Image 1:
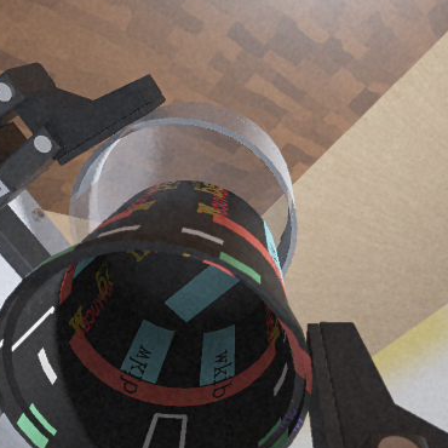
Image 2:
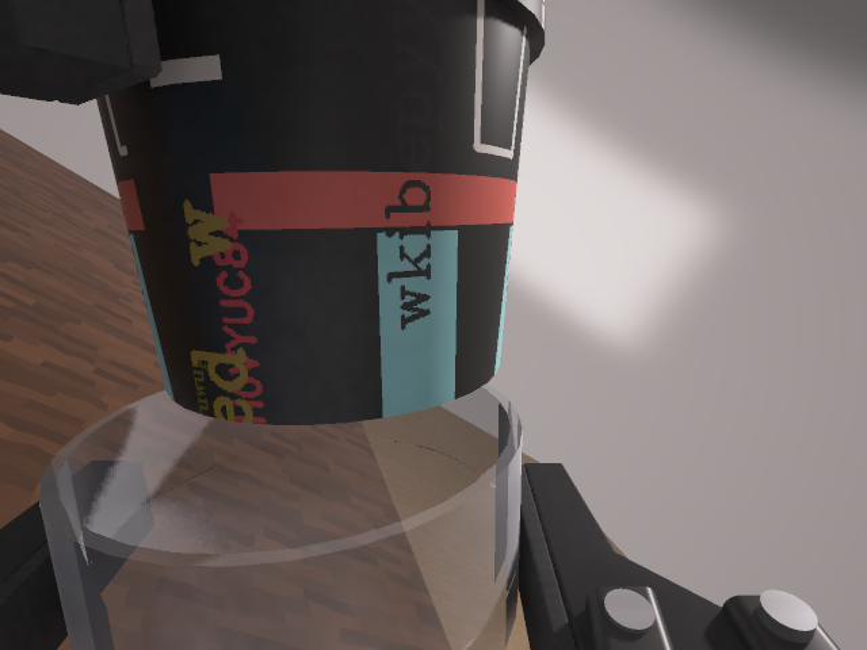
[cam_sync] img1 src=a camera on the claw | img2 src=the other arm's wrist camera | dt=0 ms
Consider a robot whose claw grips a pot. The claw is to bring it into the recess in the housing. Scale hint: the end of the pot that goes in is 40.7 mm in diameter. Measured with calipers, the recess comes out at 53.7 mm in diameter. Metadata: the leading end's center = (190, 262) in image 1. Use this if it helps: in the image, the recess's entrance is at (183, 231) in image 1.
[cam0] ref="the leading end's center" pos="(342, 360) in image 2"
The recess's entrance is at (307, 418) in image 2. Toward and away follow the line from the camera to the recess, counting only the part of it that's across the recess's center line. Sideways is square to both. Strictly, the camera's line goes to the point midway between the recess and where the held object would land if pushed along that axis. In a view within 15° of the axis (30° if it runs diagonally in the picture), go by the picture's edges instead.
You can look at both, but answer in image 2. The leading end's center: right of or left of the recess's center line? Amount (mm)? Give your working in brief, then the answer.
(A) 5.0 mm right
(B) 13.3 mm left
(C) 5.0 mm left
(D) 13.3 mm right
Leading end at (342, 360), recess at (307, 418)
Gap along the axis ≈ 7.9 mm
Pushed straight in, it lands at (345, 417)
Its miss has a component of 38.5 px right
Scale that way ≈ 7.68 px/mm
Offset = 38.5 / 7.68 = 5.0 mm
=> A

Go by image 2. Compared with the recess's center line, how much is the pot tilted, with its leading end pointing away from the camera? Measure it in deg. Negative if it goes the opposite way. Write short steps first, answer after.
If it were straight, the pot would be seen about 74° from end-on
It's seen about 74° from end-on
Its back end leans 74 - 74 = 0°
=> 0
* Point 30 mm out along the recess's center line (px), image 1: (154, 301)
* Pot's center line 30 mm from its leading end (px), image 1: (162, 350)
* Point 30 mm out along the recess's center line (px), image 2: (288, 185)
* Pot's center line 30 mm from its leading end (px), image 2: (327, 114)
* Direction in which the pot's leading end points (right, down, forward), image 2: [0.02, 0.98, 0.22]
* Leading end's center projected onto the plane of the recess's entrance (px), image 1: (195, 246)

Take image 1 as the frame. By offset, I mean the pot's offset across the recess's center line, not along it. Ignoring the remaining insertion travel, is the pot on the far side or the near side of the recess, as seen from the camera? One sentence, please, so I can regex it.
It is on the far side.

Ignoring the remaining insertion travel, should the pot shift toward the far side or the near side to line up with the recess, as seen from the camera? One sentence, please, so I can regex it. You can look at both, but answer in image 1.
It should shift toward the near side.
